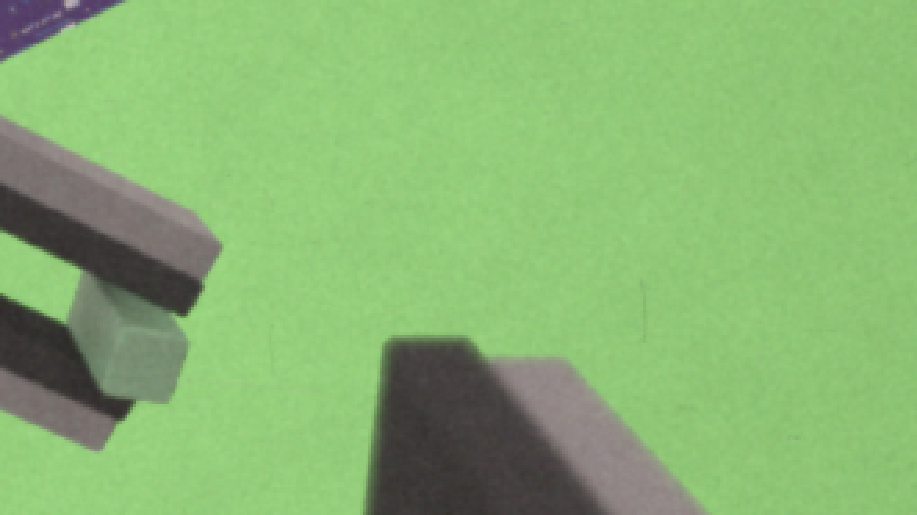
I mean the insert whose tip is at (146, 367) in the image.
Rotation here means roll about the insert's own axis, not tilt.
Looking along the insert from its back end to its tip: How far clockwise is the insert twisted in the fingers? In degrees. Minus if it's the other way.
13
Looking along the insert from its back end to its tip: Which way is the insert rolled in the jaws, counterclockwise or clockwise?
clockwise
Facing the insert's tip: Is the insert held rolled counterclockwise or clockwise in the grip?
counterclockwise
